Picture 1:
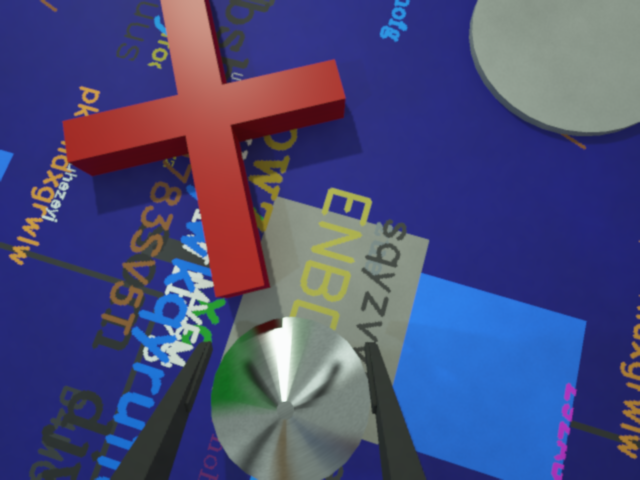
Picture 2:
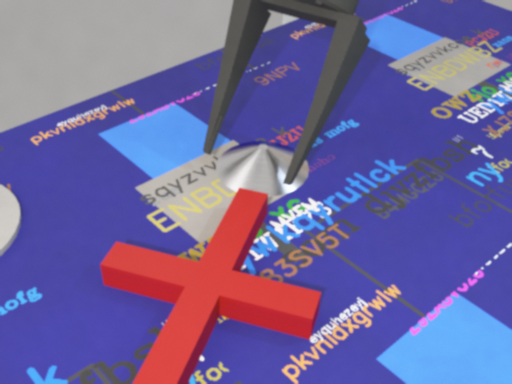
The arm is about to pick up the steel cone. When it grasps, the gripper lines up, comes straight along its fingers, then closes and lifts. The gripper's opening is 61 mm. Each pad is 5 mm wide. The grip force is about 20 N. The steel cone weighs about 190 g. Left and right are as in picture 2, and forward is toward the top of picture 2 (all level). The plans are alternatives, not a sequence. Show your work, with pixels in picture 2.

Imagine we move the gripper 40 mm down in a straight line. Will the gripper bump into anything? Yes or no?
Path of the gripper's tip: [245, 168] to [245, 211]
Height above the table: 14 mm to -26 mm
After 13 mm, a finger hits the table at [285, 198].
Answer: Yes

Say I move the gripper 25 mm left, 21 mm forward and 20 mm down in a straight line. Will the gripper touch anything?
Path of the gripper's tip: [245, 168] to [211, 172]
Height above the table: 14 mm to -6 mm
After 15 mm, a finger hits the steel cone at [270, 184].
Answer: Yes
